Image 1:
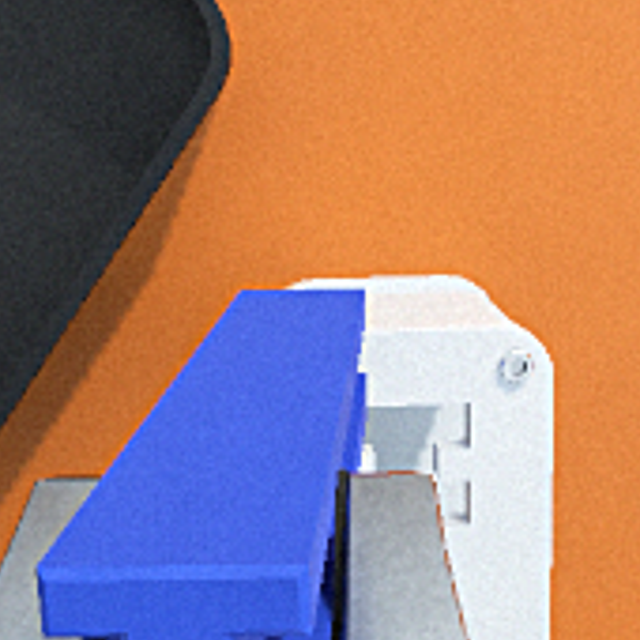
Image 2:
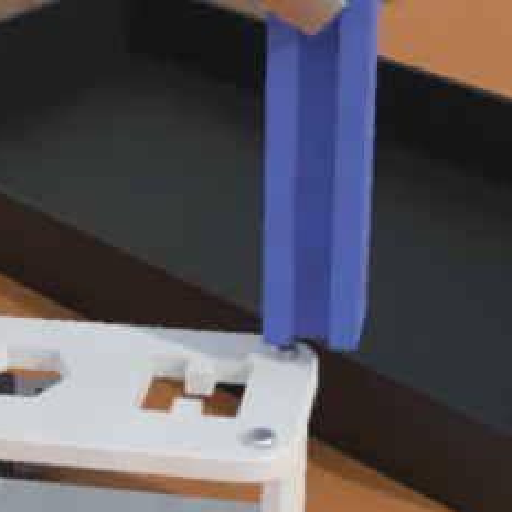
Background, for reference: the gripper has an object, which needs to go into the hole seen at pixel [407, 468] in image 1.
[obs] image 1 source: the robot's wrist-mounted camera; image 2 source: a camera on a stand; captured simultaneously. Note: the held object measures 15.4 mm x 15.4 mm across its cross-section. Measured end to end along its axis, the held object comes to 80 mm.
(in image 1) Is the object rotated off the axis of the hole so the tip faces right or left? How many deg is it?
right, 8°
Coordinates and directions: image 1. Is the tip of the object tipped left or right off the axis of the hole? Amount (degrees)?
right, 8°
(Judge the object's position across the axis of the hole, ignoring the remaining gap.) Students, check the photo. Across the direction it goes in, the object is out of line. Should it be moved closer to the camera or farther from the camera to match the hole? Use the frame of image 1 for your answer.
Farther
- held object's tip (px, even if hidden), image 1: [305, 347]
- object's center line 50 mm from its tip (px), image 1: [251, 496]
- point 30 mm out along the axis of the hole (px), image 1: [444, 558]
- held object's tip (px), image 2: [314, 331]
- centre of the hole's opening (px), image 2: [193, 385]
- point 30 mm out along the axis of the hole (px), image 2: [191, 223]
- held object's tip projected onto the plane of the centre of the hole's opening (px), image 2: [313, 353]
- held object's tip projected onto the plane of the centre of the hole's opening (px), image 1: [304, 340]
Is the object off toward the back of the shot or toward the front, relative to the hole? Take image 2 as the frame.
Toward the back
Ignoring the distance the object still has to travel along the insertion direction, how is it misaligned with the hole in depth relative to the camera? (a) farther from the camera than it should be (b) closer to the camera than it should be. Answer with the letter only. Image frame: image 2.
a
